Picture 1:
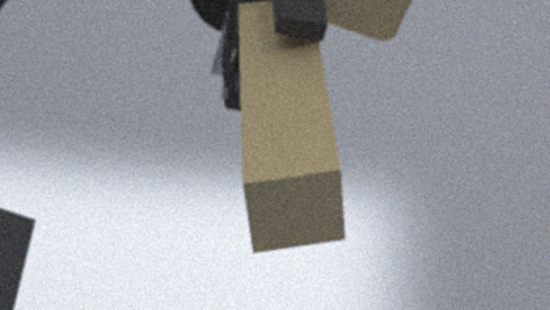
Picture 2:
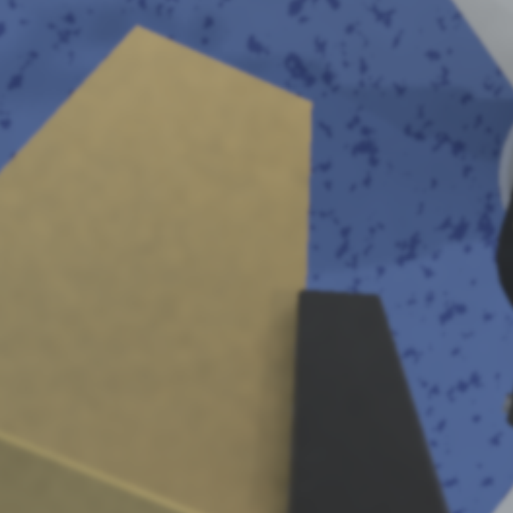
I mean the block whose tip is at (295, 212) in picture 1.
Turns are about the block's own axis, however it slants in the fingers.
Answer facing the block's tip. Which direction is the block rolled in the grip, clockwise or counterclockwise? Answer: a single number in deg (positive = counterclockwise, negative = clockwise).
20
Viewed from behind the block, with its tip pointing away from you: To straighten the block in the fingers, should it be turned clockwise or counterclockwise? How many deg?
Counterclockwise, 20°
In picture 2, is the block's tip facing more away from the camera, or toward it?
Away
